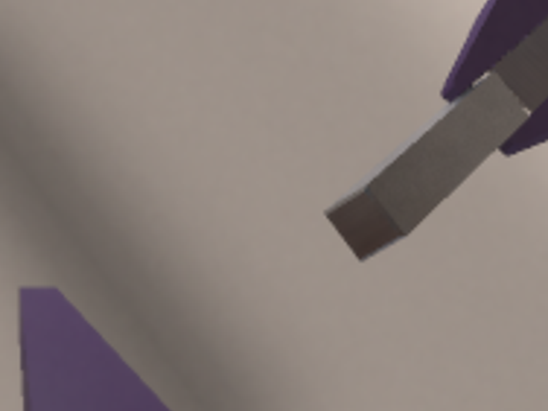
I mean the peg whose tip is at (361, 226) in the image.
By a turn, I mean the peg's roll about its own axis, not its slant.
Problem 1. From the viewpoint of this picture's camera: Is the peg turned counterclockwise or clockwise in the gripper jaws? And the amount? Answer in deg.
Clockwise, 11°
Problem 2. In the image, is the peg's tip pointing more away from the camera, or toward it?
Toward
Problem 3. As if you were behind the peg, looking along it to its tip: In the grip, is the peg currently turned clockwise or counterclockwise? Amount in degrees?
Counterclockwise, 11°
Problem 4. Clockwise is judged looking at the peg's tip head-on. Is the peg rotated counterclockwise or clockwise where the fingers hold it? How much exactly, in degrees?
Clockwise, 11°
